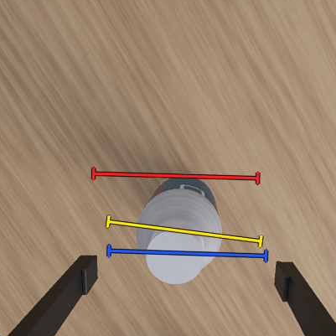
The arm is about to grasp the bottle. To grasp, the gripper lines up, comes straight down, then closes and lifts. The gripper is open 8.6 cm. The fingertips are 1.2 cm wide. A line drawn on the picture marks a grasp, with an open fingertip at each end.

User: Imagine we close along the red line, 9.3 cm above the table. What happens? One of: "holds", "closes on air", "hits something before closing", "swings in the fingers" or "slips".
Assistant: closes on air
